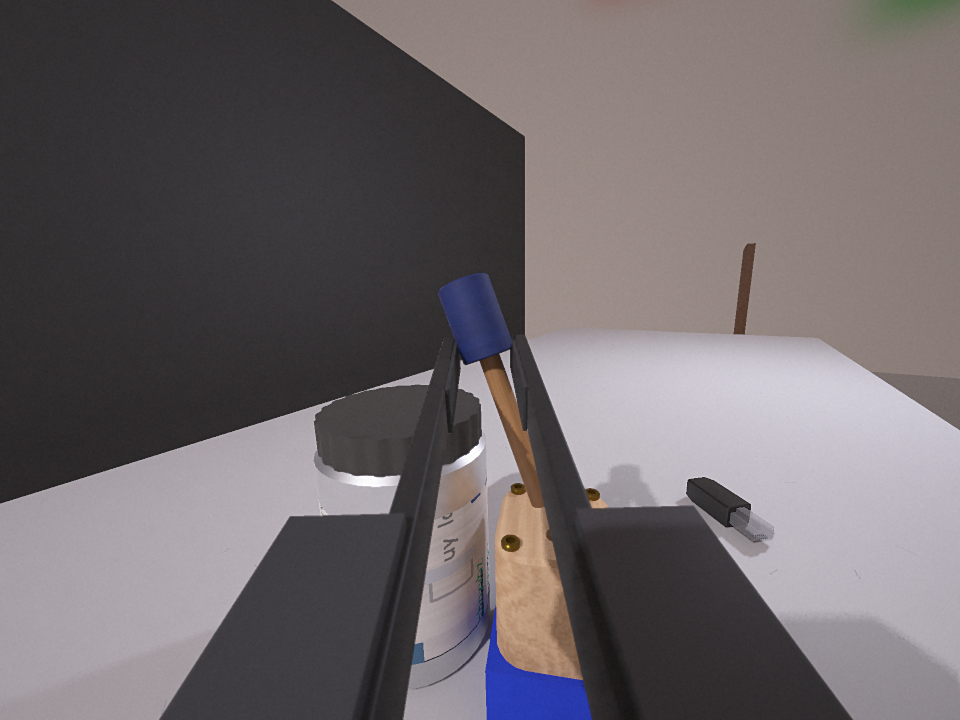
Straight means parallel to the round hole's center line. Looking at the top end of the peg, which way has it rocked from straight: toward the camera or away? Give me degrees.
Away from the camera, 7°

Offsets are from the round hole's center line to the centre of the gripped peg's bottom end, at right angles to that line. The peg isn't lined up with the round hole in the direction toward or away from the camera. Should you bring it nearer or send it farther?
Nearer

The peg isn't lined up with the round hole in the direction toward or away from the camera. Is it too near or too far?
Too far

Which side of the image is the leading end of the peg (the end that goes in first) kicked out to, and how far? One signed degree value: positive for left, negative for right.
-20°

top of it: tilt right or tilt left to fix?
right

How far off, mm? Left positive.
4.8 mm

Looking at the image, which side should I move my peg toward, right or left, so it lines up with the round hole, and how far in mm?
Right, 4.8 mm

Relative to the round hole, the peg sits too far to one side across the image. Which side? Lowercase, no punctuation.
left
